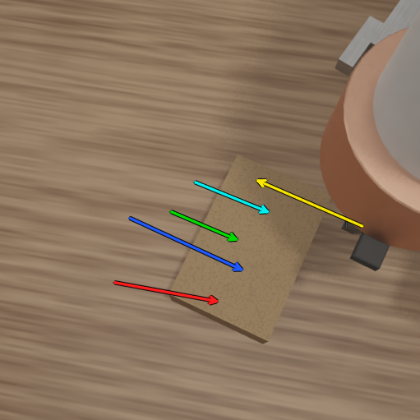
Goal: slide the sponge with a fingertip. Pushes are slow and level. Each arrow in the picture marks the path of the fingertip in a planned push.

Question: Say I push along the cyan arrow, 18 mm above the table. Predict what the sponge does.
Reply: It slides, and turns clockwise by about 25° (seen from above).
